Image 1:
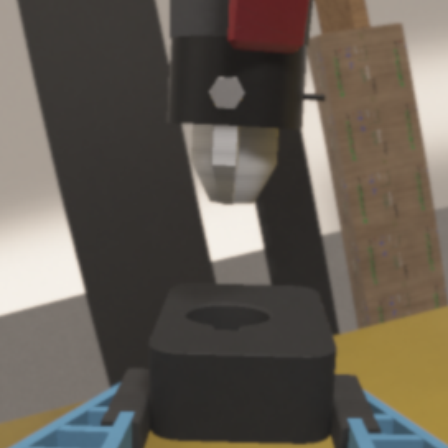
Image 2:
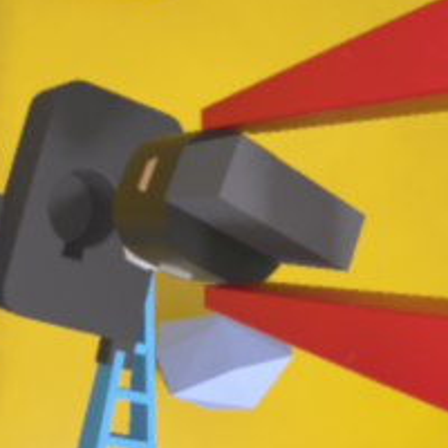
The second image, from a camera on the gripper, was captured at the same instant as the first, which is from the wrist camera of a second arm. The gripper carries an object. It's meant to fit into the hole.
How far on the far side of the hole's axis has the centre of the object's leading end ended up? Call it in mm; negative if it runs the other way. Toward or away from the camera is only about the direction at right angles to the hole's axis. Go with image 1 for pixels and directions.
0
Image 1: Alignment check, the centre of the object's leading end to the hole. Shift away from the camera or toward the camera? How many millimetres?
0 mm
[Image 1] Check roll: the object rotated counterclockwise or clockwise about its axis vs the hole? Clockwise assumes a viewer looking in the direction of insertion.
clockwise
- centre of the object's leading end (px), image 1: (231, 202)
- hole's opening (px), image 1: (227, 313)
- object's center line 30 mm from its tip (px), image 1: (238, 66)
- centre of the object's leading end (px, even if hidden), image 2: (136, 209)
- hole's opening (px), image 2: (86, 208)
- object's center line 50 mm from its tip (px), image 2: (289, 206)
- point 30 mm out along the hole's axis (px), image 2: (145, 209)
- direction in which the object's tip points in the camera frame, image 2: [-0.55, 0.00, 0.84]
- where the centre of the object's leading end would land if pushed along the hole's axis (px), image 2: (86, 208)
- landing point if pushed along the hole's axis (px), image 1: (228, 313)
